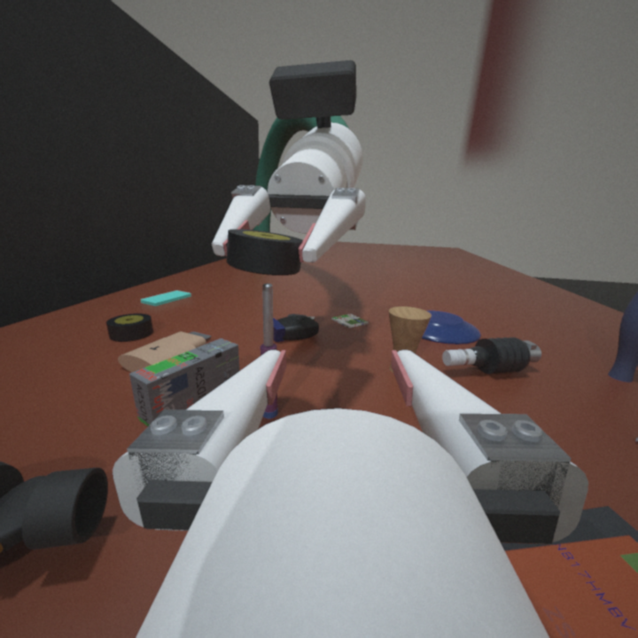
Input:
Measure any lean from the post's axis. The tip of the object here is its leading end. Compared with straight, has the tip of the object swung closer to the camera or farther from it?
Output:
farther
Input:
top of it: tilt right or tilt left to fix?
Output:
left
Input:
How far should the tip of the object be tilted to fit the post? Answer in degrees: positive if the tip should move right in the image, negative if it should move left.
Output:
+6.5°
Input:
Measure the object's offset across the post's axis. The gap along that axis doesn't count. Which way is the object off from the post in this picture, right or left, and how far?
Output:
Left, 1.8 mm
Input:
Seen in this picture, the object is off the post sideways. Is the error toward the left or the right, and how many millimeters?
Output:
Toward the left, 1.8 mm
